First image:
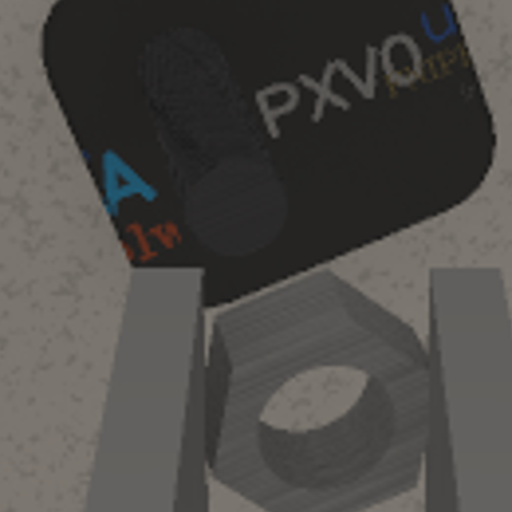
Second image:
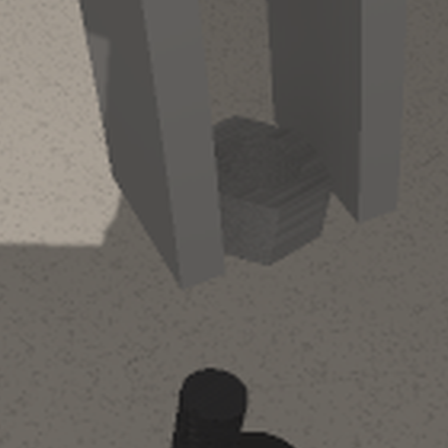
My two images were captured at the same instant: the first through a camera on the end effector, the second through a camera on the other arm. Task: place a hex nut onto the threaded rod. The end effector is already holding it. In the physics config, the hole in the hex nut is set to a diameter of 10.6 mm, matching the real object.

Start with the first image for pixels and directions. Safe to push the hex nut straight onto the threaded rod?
Yes. It's lined up and straight, so slide it straight on.
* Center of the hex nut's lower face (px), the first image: [304, 372]
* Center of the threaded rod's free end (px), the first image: [238, 210]
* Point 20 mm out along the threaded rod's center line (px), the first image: [277, 309]
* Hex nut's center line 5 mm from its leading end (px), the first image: [317, 404]
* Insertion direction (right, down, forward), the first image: [-0.20, -0.33, 0.92]
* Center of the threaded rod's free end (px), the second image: [215, 392]
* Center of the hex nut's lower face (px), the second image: [247, 216]
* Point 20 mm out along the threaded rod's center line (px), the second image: [235, 286]
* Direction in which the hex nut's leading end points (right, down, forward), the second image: [0.02, 0.68, 0.73]
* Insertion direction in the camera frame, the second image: [0.03, 0.68, 0.73]
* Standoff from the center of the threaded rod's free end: 31.2 mm
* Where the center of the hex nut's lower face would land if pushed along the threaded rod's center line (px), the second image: [214, 390]
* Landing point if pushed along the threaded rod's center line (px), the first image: [238, 208]
